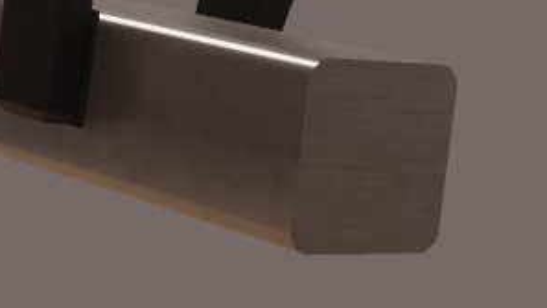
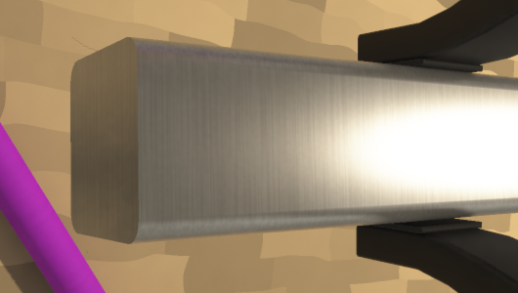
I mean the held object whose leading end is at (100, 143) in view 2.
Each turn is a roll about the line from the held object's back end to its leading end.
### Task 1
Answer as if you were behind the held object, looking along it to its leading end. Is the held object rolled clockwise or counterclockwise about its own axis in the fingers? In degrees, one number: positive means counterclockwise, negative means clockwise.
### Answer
-3.0

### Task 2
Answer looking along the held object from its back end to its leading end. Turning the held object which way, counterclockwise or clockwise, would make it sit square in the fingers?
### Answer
Counterclockwise

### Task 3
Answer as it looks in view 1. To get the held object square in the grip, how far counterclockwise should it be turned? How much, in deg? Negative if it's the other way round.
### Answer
-3.0
